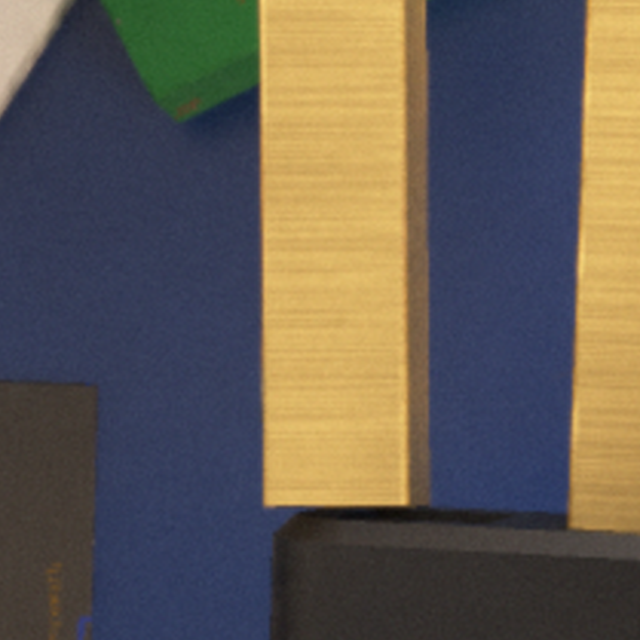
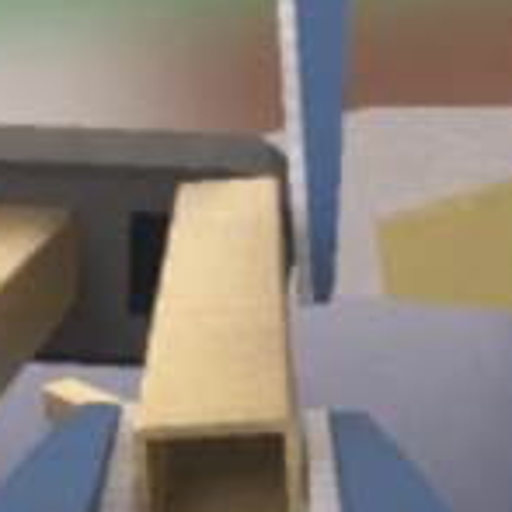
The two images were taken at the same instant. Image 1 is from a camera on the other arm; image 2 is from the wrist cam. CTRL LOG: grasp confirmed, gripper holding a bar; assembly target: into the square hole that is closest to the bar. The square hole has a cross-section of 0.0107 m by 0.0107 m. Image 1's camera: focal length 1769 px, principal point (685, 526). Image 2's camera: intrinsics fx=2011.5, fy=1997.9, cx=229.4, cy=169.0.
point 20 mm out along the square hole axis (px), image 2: (162, 301)
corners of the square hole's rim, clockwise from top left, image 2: (130, 211), (237, 215), (233, 320), (127, 316)
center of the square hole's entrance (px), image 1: (430, 515)
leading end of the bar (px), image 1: (349, 506)
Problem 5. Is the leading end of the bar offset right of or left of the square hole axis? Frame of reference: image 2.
right
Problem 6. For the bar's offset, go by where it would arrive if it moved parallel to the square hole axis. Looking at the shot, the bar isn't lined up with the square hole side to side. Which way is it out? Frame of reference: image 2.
Right
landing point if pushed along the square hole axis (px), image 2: (231, 229)
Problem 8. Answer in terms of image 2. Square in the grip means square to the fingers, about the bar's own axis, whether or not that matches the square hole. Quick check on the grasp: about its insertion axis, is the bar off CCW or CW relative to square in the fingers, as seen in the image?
CCW
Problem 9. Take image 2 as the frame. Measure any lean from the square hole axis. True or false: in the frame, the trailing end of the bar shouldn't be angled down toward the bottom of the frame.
True
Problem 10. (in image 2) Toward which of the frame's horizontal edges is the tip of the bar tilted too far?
Toward the top edge
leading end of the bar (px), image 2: (231, 230)
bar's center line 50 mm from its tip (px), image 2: (225, 369)
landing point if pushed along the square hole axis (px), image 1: (349, 515)
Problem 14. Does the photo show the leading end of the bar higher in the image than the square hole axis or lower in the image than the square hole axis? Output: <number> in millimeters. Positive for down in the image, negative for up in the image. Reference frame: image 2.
-4
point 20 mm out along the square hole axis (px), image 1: (439, 236)
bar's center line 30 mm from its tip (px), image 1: (346, 79)
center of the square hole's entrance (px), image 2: (182, 266)
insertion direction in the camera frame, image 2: [0.06, -0.11, 0.99]
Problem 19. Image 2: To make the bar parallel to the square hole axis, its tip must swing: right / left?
right
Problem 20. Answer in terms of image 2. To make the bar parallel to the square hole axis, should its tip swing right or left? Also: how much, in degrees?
right, 3 degrees
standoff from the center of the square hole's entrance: 1 mm
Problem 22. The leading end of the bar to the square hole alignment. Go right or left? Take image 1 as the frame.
right
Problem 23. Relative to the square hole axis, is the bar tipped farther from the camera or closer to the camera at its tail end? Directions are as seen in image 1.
farther
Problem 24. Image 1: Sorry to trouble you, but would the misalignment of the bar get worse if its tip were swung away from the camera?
No
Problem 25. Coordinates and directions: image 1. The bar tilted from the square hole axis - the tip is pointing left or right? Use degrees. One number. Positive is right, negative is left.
+2
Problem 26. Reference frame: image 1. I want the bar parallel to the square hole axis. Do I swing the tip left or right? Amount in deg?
left, 2 degrees
